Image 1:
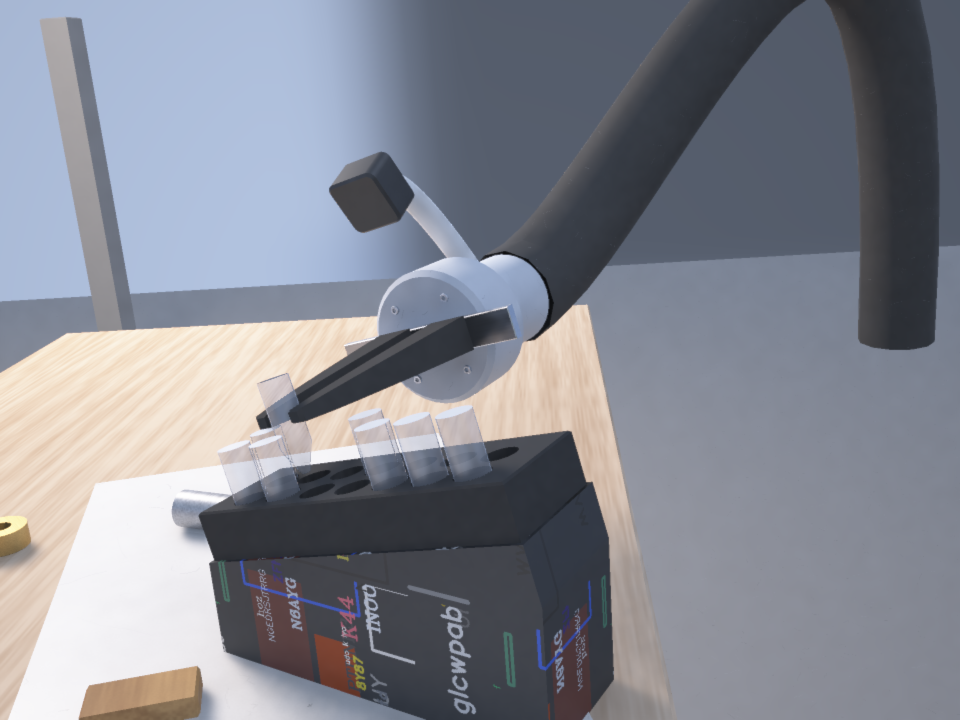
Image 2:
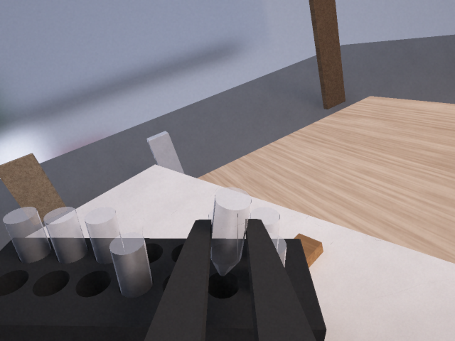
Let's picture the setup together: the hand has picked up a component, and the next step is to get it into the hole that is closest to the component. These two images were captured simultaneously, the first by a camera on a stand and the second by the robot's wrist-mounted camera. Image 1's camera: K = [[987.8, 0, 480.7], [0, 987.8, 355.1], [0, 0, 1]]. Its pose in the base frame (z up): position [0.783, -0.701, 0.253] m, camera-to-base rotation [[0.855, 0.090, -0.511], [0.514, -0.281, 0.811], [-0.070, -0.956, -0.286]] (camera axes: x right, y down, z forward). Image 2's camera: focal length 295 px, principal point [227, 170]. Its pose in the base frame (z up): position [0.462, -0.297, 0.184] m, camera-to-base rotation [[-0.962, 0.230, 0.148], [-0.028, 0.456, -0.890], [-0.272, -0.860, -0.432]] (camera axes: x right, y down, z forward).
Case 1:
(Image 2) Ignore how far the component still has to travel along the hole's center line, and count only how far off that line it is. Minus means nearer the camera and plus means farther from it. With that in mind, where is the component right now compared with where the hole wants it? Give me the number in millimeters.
+3.8 mm

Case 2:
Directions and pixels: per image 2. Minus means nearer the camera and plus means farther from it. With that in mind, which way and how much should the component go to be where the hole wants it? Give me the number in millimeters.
-3.8 mm

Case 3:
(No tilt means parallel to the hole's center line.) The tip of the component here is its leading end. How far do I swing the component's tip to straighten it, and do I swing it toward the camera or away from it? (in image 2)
6°, toward the camera

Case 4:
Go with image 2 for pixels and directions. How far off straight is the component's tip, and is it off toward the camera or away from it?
6°, away from the camera

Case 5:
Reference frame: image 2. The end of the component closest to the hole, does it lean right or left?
It leans left.

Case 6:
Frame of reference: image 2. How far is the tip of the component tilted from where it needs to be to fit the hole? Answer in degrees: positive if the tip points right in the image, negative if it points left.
-7°

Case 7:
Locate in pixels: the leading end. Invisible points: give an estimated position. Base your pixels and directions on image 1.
[306, 472]

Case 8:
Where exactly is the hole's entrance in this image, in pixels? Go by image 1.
[313, 476]

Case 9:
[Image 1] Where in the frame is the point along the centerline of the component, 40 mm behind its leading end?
[275, 388]

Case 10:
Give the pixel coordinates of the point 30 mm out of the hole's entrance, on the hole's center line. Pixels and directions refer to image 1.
[293, 414]

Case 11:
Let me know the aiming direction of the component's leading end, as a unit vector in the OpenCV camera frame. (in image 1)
[0.34, 0.94, 0.00]

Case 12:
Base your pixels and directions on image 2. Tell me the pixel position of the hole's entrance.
[222, 284]

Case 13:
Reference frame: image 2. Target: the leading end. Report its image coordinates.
[222, 272]

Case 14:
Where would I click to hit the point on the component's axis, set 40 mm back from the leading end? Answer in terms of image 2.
[231, 207]

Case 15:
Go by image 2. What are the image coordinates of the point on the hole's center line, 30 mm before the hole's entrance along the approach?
[220, 233]

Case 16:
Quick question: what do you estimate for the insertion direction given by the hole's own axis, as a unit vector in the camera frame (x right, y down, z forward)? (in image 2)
[0.02, 0.89, 0.46]

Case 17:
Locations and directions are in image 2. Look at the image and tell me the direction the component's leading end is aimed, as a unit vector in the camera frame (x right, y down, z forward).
[-0.10, 0.84, 0.53]

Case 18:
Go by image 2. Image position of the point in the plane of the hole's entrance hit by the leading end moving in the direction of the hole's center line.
[222, 278]

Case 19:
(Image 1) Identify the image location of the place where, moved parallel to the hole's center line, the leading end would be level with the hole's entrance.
[308, 480]
